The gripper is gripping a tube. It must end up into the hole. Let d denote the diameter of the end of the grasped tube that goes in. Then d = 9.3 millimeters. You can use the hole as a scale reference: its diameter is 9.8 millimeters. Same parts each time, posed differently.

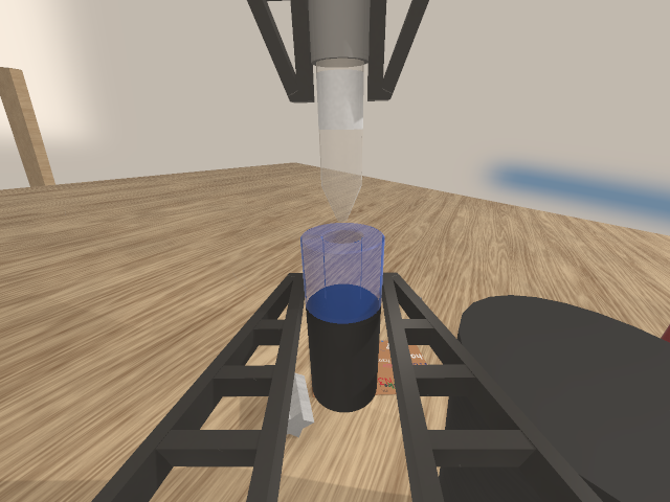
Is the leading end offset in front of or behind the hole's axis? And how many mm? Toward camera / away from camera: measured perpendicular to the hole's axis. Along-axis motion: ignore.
0.0 mm
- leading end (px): (342, 220)

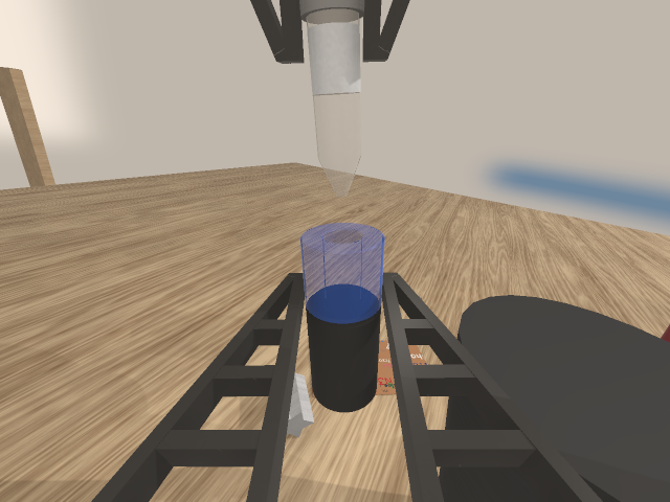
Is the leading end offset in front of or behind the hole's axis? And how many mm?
in front, 1.8 mm
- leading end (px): (341, 195)

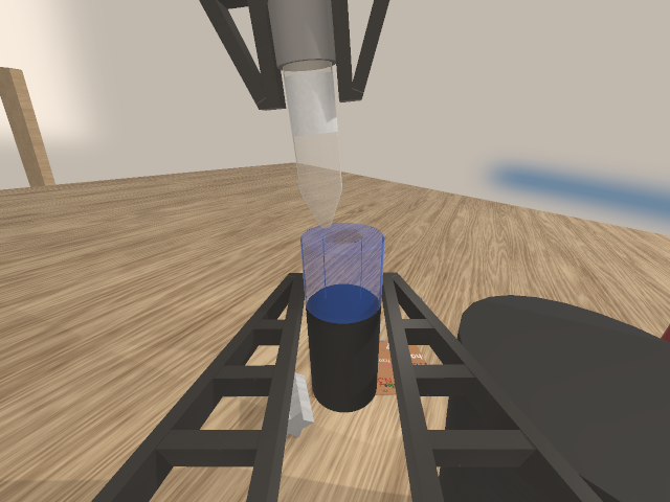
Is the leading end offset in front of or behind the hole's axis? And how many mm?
in front, 2.7 mm
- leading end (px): (325, 226)

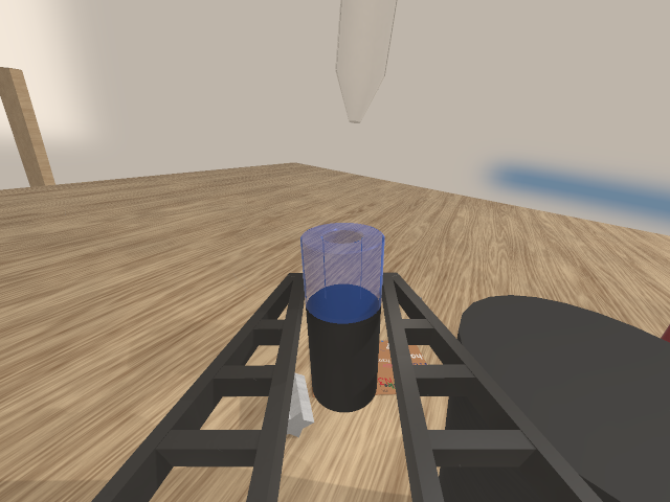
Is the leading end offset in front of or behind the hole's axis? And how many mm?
in front, 2.8 mm
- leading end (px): (354, 122)

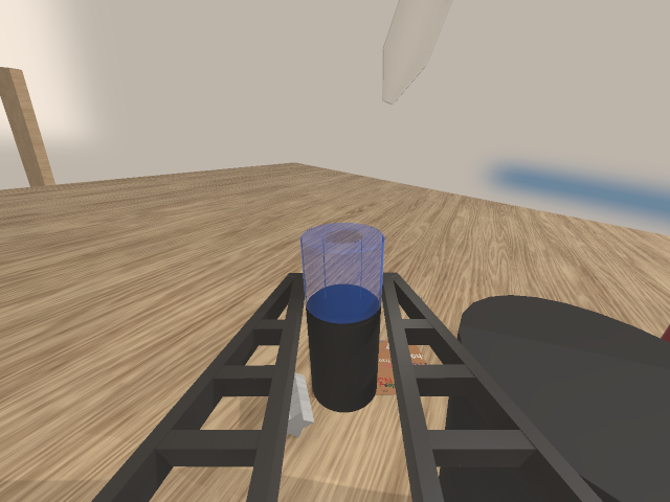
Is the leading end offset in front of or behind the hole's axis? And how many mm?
behind, 1.4 mm
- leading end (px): (388, 102)

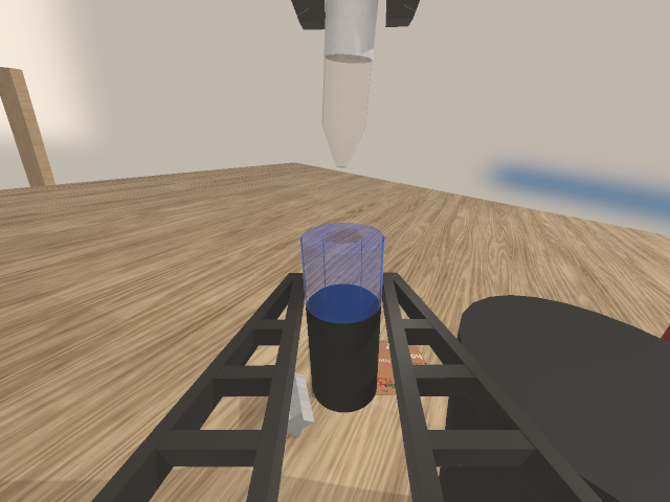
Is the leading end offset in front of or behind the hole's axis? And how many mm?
0.0 mm
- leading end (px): (341, 166)

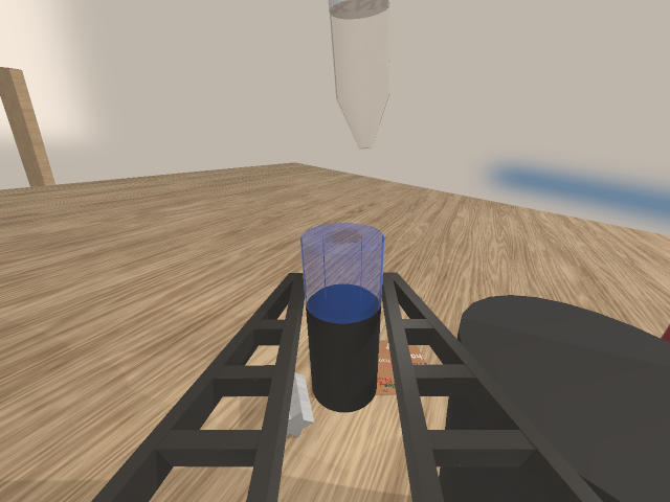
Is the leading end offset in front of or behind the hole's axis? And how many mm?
in front, 10.5 mm
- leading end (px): (365, 148)

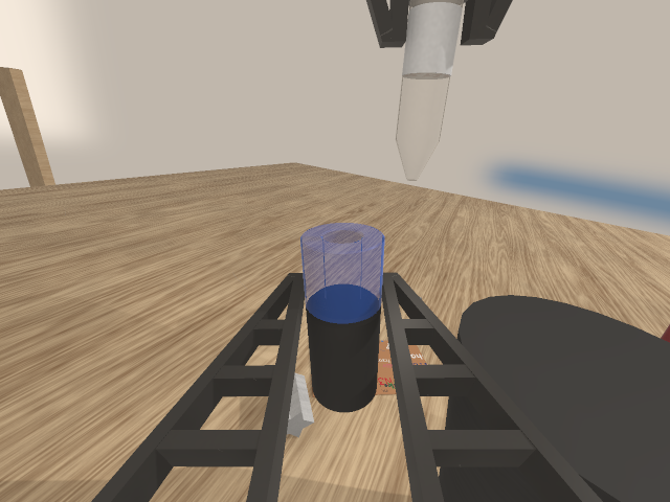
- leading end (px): (411, 180)
